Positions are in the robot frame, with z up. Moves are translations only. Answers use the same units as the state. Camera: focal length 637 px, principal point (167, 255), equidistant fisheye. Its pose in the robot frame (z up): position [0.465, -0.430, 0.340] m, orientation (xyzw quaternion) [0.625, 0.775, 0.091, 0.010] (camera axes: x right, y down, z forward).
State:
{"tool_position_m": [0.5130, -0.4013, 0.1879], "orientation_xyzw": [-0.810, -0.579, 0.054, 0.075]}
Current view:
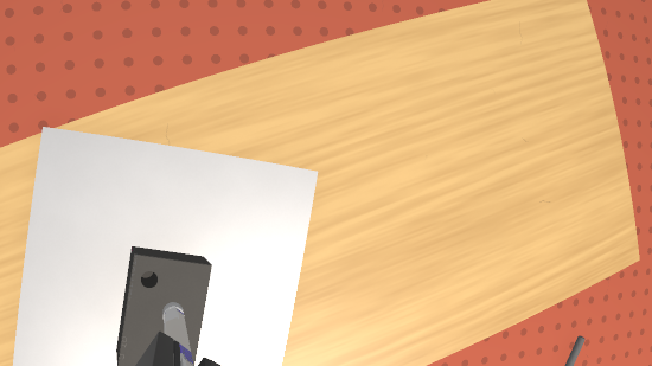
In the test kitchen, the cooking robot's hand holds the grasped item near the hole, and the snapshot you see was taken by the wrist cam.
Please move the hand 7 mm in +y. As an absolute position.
[0.5130, -0.3943, 0.1879]
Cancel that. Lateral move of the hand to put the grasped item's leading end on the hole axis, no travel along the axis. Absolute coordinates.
[0.5178, -0.4030, 0.1879]
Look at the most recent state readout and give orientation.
[-0.810, -0.579, 0.054, 0.075]
